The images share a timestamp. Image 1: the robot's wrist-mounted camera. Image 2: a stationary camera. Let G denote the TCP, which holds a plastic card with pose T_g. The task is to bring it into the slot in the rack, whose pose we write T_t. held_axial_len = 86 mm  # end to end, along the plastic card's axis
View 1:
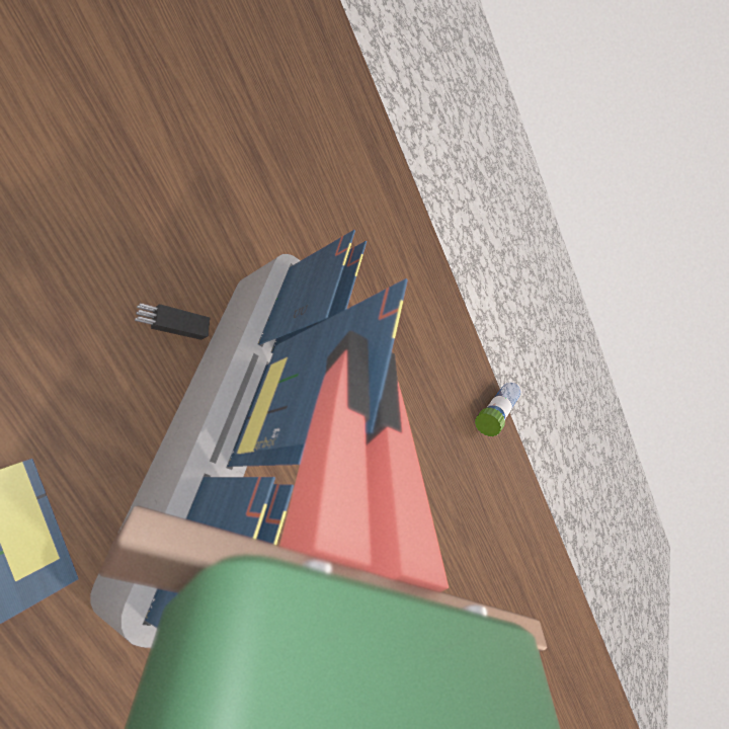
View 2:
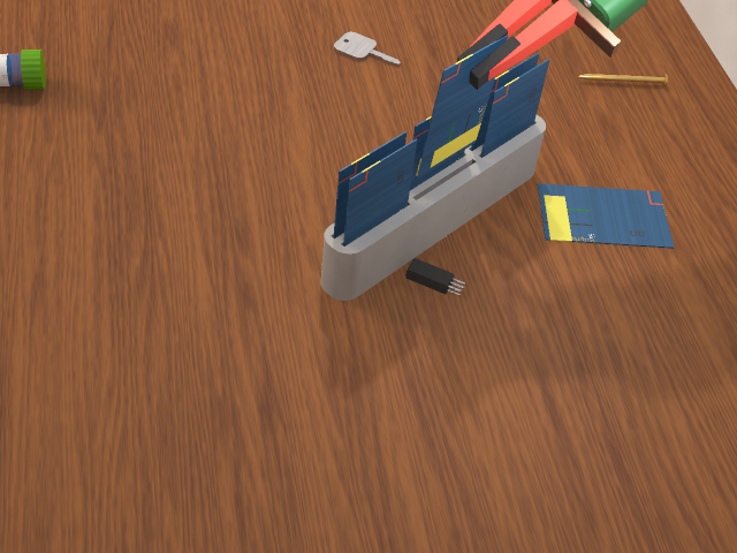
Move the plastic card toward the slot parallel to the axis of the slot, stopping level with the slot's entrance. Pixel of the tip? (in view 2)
(442, 180)
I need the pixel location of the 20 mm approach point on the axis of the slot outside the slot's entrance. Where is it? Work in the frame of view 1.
(259, 399)
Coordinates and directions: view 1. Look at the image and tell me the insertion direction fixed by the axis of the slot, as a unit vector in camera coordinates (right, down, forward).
[-0.71, 0.19, 0.67]
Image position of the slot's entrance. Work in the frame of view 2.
(445, 179)
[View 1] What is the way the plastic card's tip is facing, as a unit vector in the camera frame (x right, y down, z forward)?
[-0.65, 0.23, 0.72]
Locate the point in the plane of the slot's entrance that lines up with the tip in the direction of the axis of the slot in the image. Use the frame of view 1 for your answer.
(238, 400)
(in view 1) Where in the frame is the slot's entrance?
(236, 404)
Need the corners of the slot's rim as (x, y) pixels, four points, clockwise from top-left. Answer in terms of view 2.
(412, 197), (472, 158), (476, 161), (416, 200)
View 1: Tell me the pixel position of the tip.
(257, 396)
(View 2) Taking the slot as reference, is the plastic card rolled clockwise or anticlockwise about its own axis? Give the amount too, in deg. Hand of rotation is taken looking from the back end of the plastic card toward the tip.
0°
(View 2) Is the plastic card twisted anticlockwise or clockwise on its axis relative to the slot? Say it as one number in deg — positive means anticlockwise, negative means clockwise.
0
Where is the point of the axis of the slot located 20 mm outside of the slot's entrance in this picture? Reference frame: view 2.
(449, 155)
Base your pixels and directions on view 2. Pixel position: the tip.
(445, 160)
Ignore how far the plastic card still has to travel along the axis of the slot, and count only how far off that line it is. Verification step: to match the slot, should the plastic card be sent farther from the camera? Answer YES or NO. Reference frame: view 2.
YES
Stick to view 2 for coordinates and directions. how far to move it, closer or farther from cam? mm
farther, 1.6 mm
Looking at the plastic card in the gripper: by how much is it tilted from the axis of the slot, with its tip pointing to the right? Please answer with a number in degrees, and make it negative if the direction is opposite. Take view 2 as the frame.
-4
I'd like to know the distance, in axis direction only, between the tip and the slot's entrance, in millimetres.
16.2 mm
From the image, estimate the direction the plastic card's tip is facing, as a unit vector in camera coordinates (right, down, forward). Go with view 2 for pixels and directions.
[-0.15, 0.63, 0.77]
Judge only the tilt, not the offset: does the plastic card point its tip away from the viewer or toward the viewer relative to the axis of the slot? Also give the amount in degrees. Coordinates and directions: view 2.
Away, 3°
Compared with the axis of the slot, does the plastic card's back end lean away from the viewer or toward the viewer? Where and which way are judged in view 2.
Toward
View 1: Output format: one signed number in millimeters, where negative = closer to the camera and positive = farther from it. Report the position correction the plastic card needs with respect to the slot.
-1.8
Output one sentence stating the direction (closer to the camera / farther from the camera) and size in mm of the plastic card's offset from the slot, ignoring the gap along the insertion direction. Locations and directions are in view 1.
The plastic card is 1.8 mm farther from the camera.
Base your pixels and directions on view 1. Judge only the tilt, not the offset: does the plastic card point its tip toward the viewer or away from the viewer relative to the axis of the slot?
Away
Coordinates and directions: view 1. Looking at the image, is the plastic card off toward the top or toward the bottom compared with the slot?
It's off toward the top of the image.
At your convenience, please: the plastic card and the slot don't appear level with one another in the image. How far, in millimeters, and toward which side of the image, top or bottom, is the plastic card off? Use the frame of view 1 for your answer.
Toward the top, 1.6 mm
